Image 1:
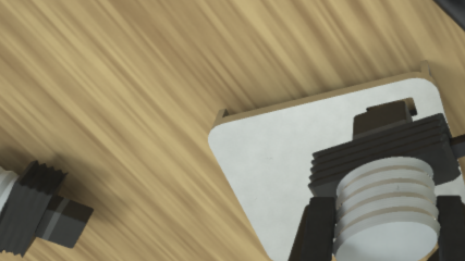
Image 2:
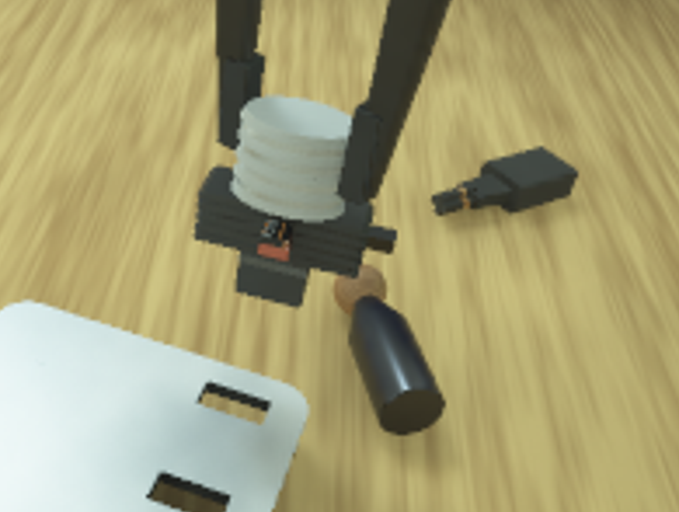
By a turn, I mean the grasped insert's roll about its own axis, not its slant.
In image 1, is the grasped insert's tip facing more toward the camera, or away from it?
away

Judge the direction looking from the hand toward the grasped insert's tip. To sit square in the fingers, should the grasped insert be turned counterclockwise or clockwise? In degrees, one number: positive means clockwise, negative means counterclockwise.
20
